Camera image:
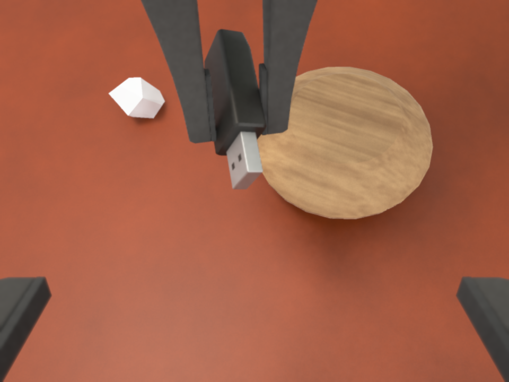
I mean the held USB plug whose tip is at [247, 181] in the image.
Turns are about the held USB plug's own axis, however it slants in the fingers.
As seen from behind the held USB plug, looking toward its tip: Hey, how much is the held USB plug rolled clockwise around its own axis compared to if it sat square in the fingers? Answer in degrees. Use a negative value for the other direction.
-19

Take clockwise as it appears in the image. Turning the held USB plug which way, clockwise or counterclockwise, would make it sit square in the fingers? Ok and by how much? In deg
counterclockwise, 19 deg

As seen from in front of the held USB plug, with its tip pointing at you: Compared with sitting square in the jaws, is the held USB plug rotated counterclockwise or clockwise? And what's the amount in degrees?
clockwise, 19 deg

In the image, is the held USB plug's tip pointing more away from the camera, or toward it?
toward
